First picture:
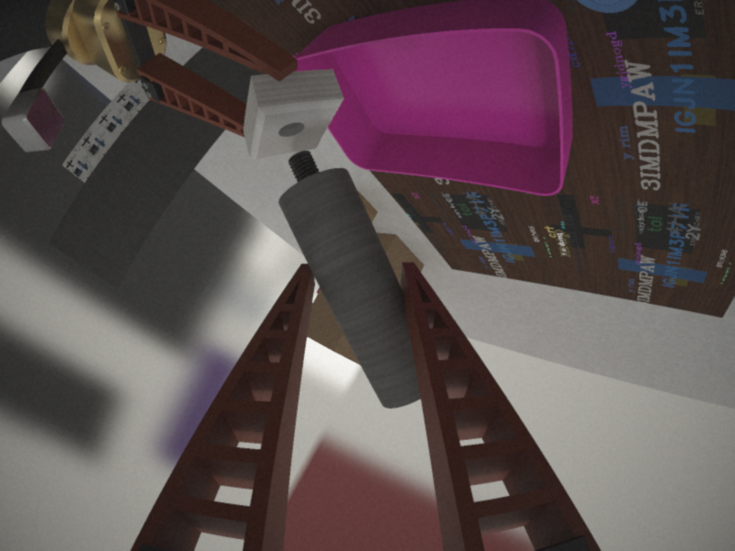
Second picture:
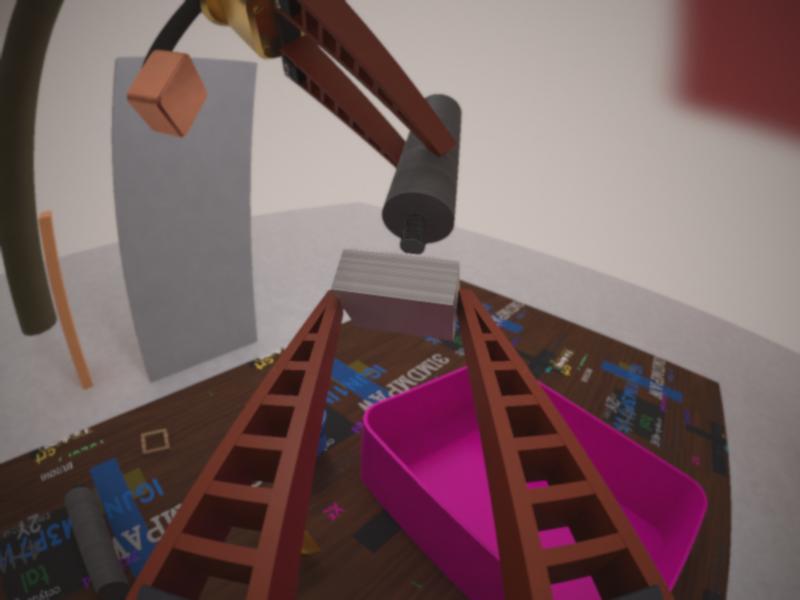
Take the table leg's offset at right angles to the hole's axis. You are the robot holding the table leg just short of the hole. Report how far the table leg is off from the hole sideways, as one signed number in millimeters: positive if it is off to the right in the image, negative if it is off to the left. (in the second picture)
+4 mm

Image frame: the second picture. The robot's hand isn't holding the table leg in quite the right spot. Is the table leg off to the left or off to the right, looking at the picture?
It's off to the right.

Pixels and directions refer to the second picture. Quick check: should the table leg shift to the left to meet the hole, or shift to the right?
It should shift to the left.

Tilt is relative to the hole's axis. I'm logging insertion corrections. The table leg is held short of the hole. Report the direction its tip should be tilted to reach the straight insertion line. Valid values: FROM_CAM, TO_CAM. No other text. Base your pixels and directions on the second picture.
FROM_CAM

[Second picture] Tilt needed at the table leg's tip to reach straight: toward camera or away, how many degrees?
Away, 7°

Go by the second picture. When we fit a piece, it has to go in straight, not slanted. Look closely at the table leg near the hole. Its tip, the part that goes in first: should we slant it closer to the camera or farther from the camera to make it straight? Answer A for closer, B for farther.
B
